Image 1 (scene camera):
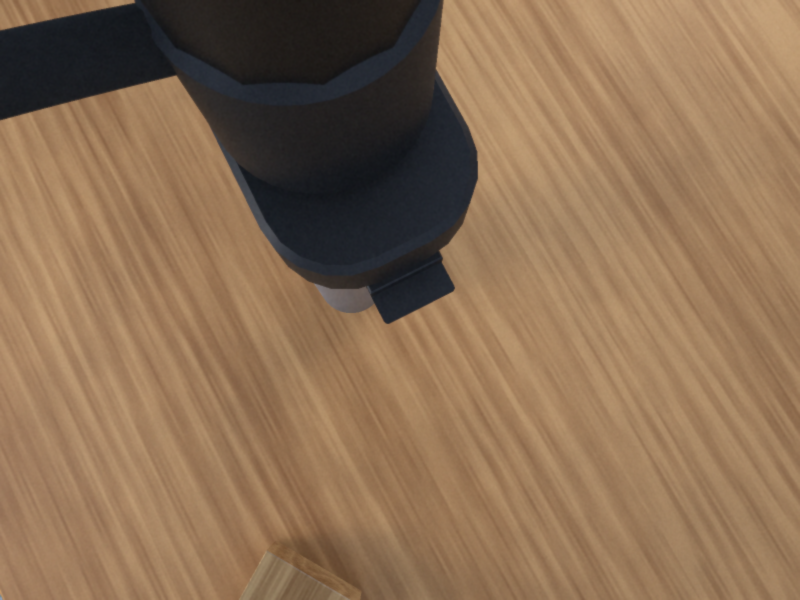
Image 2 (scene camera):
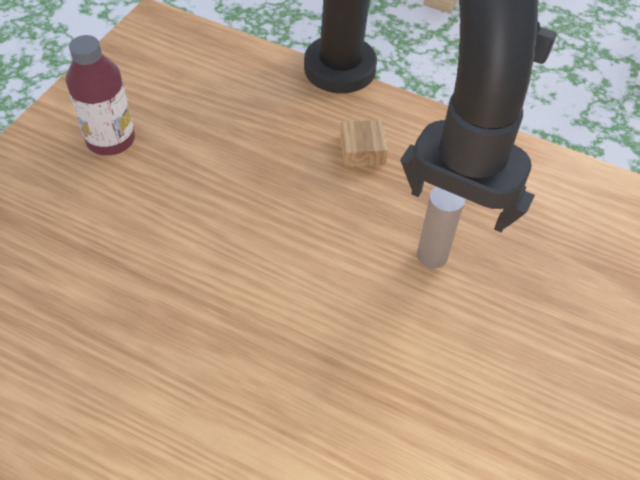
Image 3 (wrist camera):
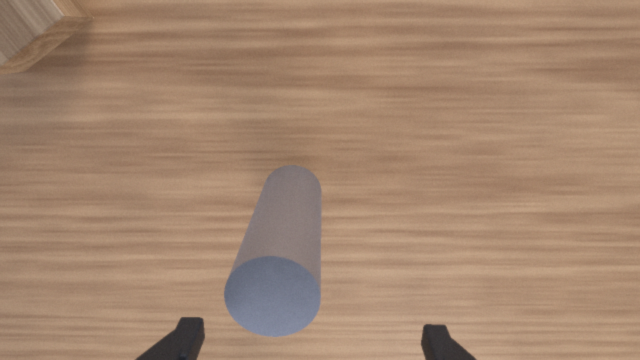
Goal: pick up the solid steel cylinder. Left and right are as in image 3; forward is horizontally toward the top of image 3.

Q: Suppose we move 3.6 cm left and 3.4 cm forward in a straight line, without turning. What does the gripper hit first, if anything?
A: Nothing
